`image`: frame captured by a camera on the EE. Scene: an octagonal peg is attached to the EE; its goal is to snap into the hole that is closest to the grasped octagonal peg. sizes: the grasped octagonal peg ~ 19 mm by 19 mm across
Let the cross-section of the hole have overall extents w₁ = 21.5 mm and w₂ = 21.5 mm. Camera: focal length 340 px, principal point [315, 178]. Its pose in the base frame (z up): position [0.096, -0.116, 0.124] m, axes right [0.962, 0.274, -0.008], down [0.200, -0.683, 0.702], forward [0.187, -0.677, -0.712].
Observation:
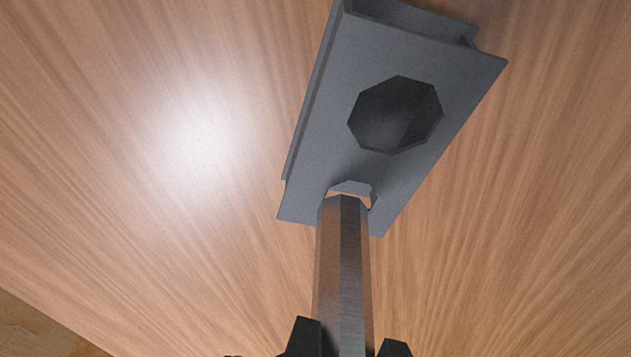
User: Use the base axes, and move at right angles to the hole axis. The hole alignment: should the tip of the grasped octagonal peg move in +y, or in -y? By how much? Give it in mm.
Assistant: 0.2 mm -y
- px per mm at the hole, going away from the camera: 1.6
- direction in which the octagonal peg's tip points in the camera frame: [0.05, -0.78, 0.62]
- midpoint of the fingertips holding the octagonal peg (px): [342, 355]
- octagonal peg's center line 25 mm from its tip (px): [341, 263]
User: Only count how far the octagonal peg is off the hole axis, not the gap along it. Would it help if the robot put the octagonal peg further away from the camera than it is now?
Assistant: Yes
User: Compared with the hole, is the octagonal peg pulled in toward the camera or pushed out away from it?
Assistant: Pulled in
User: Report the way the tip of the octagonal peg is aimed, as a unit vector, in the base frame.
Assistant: [0.01, 0.13, -0.99]
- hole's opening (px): [350, 201]
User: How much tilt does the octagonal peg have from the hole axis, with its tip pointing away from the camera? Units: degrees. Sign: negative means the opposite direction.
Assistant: -6
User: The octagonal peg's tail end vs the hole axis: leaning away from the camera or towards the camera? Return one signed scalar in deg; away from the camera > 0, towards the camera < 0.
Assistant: 6
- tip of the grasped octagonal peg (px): [342, 206]
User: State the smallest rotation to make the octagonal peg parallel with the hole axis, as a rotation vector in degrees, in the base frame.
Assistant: [-7, 1, 0]
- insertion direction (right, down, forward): [0.01, -0.70, 0.71]
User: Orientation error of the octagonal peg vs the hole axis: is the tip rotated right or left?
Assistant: right
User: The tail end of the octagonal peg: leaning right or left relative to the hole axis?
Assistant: left
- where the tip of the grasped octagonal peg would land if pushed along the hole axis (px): [341, 199]
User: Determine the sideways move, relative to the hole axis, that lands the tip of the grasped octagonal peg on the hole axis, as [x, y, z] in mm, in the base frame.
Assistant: [4.1, -0.2, 0.0]
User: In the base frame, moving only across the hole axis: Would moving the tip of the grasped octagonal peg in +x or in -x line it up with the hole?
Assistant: +x
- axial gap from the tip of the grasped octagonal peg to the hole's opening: 4.0 mm
